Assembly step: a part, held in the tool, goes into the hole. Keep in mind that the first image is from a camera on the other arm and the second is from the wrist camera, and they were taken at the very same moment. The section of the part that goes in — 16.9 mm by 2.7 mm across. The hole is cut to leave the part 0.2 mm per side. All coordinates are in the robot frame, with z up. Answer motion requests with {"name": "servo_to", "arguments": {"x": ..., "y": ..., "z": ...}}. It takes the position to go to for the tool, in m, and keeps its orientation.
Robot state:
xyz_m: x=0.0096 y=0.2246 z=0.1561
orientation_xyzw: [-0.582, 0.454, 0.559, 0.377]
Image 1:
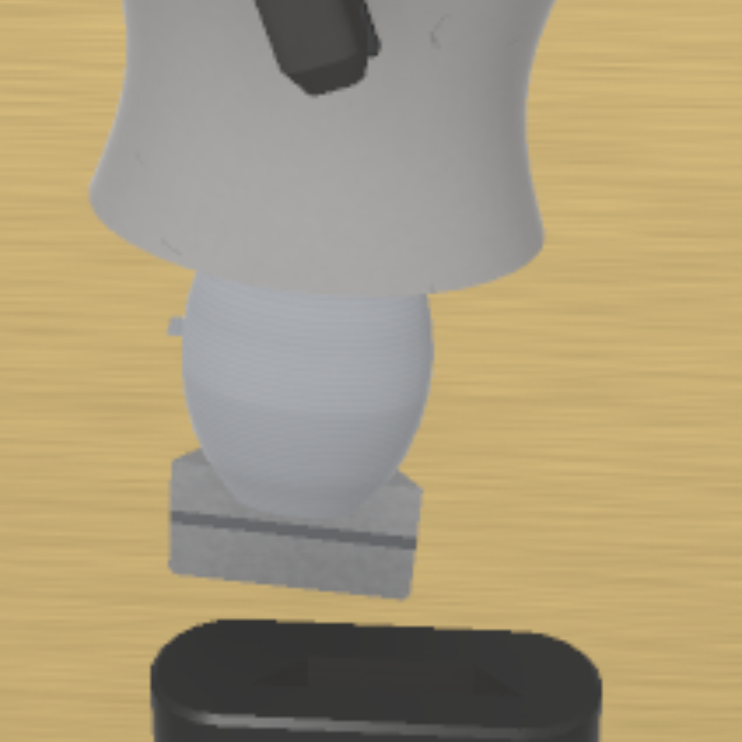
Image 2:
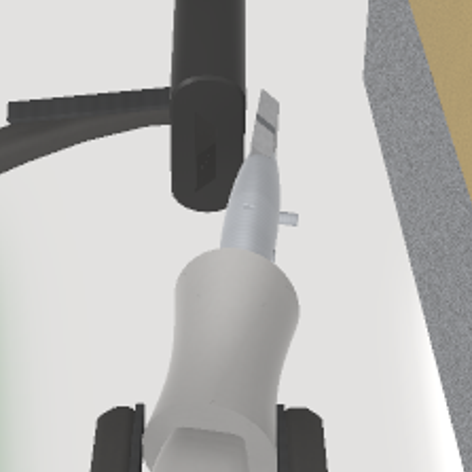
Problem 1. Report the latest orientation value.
[-0.582, 0.454, 0.559, 0.377]
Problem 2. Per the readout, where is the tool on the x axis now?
0.0096 m
